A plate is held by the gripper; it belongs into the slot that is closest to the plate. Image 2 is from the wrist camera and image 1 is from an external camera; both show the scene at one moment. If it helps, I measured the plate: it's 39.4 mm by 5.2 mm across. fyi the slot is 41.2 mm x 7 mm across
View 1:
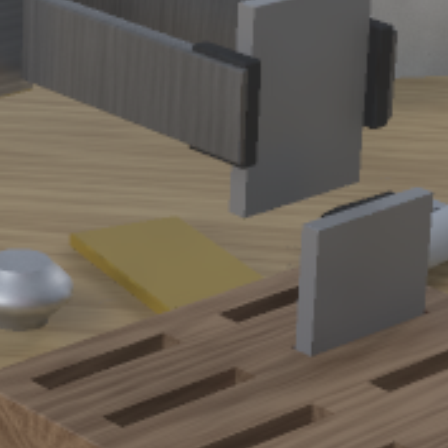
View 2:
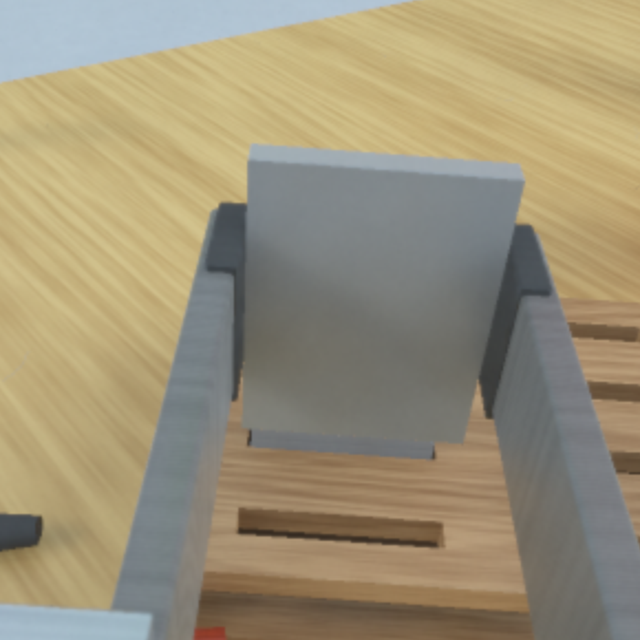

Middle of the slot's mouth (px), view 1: (287, 297)
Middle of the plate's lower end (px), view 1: (295, 197)
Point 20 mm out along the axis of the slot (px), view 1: (291, 221)
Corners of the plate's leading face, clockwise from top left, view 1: (229, 212), (343, 176), (359, 182), (244, 219)
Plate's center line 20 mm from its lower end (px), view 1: (299, 118)
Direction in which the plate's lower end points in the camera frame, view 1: [-0.03, 0.92, 0.39]
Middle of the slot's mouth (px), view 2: (340, 527)
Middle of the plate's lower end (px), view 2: (352, 427)
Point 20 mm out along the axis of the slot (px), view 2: (349, 455)
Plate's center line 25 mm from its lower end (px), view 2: (367, 313)
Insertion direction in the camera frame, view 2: [-0.06, 0.77, 0.63]
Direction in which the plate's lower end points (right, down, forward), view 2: [-0.06, 0.77, 0.63]
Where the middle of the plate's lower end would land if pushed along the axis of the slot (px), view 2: (340, 525)
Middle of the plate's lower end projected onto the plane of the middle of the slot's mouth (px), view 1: (289, 298)
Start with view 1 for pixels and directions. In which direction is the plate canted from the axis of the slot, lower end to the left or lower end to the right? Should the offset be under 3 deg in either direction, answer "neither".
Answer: neither
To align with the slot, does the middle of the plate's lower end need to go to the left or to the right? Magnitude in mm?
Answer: 0.5 mm left
